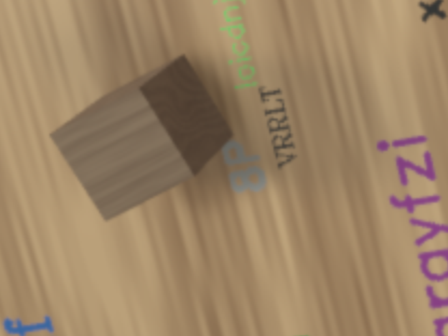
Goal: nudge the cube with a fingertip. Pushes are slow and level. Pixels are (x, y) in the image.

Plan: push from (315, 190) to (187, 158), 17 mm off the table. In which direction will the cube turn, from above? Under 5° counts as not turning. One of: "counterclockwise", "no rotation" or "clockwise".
no rotation
